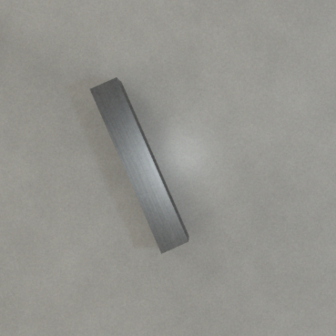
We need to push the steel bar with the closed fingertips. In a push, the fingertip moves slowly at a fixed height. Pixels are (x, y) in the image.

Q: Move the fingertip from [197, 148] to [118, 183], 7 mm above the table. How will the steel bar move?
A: It slides, and turns clockwise by about 30° (seen from above).
